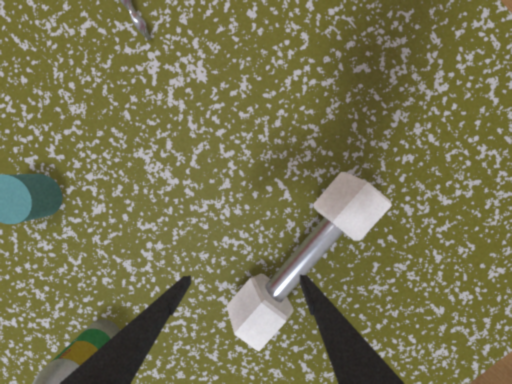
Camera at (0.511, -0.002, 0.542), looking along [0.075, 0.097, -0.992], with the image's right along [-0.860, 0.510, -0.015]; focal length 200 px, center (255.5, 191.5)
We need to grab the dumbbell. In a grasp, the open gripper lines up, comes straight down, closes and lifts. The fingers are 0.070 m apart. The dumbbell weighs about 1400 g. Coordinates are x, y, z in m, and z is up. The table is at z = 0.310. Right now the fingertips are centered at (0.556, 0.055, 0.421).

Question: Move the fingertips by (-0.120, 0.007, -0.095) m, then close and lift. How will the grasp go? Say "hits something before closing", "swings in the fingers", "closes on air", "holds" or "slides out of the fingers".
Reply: slides out of the fingers
